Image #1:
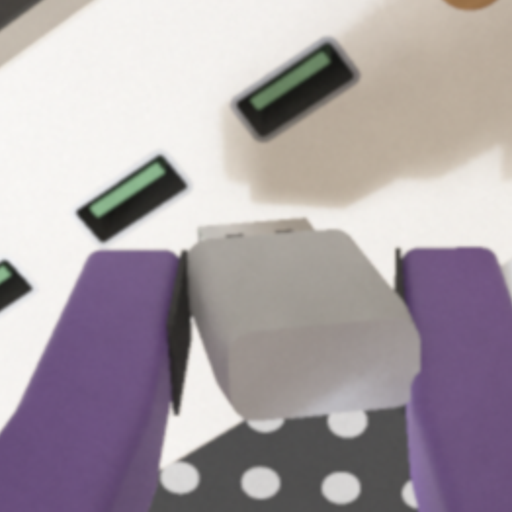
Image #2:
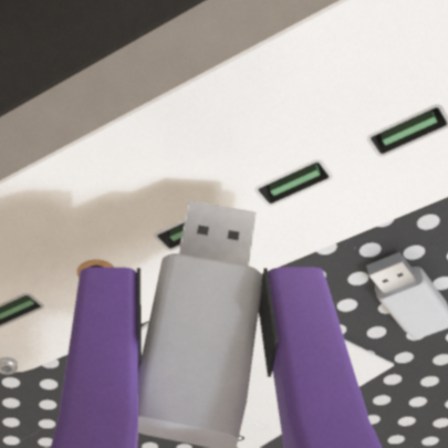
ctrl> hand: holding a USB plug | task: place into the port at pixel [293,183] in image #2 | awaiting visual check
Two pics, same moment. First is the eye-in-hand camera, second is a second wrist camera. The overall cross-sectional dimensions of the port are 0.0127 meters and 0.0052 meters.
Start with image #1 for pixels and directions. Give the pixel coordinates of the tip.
(253, 241)
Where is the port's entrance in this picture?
(131, 199)
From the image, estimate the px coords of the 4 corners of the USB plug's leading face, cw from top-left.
(196, 225), (307, 216), (308, 256), (198, 265)
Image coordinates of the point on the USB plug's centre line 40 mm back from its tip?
(325, 368)
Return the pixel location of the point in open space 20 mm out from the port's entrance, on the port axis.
(107, 285)
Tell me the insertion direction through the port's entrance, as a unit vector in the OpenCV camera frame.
[0.00, -0.48, 0.88]
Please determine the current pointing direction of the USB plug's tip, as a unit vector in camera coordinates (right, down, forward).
[-0.20, -0.29, 0.94]
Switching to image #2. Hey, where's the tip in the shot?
(221, 212)
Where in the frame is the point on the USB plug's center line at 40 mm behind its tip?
(184, 432)
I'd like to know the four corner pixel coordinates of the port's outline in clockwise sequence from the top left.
(256, 188), (318, 160), (330, 177), (269, 204)
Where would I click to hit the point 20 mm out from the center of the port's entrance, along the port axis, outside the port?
(310, 266)
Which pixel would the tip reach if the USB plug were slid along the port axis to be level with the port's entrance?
(218, 179)
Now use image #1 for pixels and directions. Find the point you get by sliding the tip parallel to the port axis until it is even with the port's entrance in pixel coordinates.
(256, 206)
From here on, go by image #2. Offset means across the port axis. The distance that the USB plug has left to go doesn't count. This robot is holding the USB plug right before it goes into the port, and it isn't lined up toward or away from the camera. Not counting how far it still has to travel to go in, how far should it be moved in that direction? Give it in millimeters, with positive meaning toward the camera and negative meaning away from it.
-3.9 mm
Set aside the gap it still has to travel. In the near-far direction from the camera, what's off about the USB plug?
It's too near the camera.
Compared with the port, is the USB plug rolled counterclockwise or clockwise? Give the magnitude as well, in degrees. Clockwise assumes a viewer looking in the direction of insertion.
Clockwise, 35 degrees
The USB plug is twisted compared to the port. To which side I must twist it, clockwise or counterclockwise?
Counterclockwise
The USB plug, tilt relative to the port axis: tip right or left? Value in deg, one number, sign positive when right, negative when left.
14
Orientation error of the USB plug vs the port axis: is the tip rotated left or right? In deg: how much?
Right, 14 degrees
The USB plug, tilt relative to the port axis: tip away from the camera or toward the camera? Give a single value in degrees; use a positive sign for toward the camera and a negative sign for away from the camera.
9
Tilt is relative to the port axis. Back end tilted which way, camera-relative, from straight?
Away from the camera.
